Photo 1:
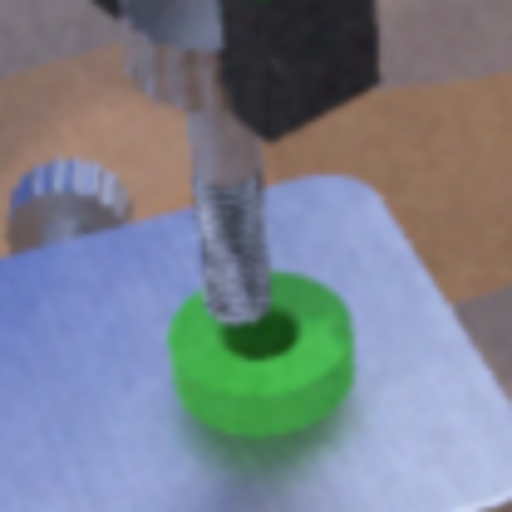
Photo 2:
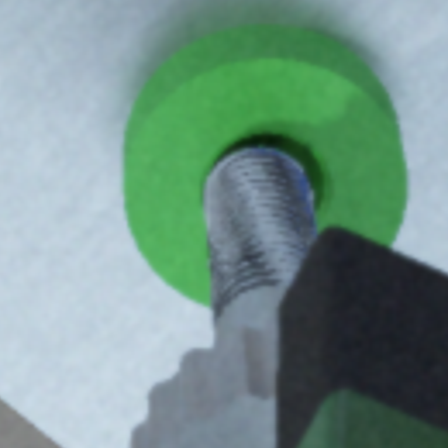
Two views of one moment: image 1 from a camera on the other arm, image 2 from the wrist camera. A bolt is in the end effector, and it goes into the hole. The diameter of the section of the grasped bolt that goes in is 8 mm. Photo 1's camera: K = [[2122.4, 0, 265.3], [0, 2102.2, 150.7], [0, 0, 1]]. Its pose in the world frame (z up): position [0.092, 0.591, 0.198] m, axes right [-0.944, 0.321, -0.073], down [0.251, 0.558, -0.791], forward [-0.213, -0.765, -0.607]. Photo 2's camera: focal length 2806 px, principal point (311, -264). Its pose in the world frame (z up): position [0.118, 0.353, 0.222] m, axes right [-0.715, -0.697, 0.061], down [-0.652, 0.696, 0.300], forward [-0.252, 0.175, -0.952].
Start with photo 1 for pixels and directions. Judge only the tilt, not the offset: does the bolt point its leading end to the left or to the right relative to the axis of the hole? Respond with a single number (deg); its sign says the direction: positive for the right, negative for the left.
-1
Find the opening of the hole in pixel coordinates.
(260, 330)
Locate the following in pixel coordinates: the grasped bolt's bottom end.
(238, 302)
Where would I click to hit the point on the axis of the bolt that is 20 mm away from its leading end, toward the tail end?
(226, 165)
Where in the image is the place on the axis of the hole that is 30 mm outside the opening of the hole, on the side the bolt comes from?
(239, 124)
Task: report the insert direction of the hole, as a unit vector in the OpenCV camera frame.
[0.07, 0.79, 0.61]
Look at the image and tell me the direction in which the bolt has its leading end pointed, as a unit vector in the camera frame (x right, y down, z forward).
[0.05, 0.79, 0.61]
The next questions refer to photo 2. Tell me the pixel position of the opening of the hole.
(266, 190)
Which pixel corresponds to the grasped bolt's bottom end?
(257, 193)
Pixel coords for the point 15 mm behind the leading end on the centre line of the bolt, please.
(268, 298)
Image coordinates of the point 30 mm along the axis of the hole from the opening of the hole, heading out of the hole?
(287, 402)
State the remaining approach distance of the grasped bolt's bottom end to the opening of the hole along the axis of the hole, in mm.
4 mm
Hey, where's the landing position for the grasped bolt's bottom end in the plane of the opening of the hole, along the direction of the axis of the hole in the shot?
(255, 166)
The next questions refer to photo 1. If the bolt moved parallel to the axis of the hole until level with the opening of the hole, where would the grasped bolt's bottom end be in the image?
(241, 330)
